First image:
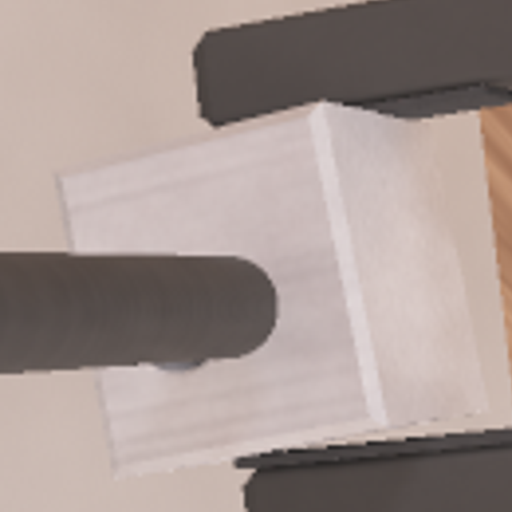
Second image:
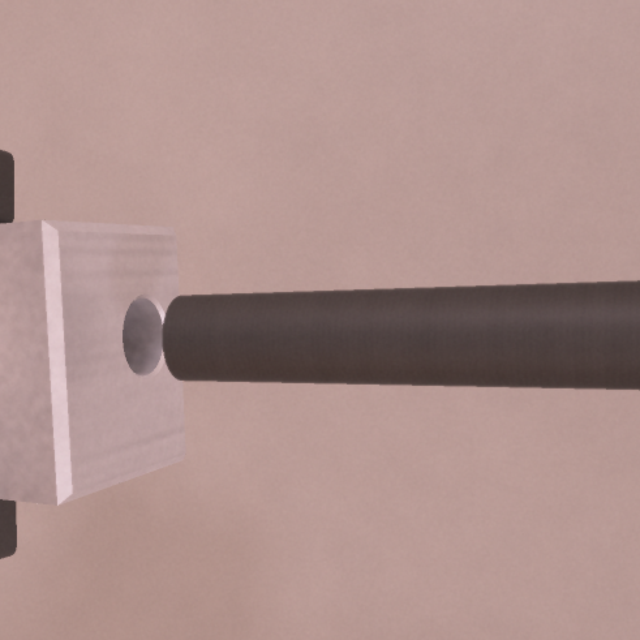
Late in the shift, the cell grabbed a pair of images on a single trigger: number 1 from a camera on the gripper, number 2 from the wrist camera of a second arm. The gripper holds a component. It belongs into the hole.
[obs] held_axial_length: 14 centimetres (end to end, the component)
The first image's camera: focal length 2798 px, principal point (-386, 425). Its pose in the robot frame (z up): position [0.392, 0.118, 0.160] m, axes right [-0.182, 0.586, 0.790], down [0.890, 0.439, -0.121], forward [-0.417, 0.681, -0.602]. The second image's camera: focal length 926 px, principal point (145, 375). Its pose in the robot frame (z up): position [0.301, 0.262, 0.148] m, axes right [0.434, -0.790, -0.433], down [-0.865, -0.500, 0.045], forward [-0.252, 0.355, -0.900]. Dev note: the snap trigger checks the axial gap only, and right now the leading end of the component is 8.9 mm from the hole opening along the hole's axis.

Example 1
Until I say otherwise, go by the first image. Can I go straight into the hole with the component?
Not yet. Swing the component's tail end 3 degrees toward the camera, pivoting on its tip. Move the component 1.0 mm down in the image and 7.4 mm away from the camera. Then guide it straight in.
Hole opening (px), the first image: (174, 321)
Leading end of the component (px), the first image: (228, 307)
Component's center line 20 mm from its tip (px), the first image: (130, 309)
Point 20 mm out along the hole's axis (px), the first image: (89, 324)
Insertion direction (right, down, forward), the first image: [0.50, -0.04, 0.87]
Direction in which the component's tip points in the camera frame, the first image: [0.54, -0.04, 0.84]
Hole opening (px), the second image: (146, 336)
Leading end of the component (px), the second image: (182, 338)
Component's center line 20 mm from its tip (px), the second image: (394, 336)
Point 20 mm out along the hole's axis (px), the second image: (324, 334)
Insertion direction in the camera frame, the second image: [-0.84, -0.01, 0.54]
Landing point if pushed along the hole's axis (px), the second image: (106, 338)
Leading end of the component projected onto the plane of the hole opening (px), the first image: (262, 306)
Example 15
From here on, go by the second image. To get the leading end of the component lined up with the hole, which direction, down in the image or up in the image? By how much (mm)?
0.2 mm up
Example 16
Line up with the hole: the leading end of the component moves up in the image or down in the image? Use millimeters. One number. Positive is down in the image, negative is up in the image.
-0.2
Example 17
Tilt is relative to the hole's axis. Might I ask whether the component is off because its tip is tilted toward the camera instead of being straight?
Yes
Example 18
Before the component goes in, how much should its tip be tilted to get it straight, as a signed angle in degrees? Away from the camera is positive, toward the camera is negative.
+3°
